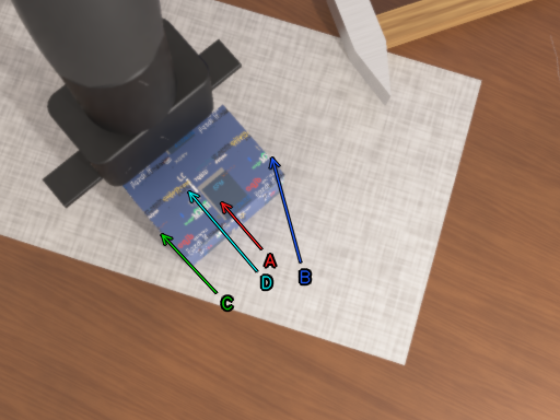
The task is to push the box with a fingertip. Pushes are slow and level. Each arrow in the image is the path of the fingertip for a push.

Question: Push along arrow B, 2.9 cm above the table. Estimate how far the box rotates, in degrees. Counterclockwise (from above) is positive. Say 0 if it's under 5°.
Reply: 29
